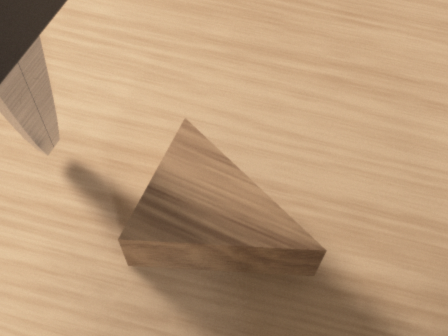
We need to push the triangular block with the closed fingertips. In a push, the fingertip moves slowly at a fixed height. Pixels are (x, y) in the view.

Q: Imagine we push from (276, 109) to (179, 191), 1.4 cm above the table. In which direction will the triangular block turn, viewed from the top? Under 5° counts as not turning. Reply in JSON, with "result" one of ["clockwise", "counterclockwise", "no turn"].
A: {"result": "counterclockwise"}
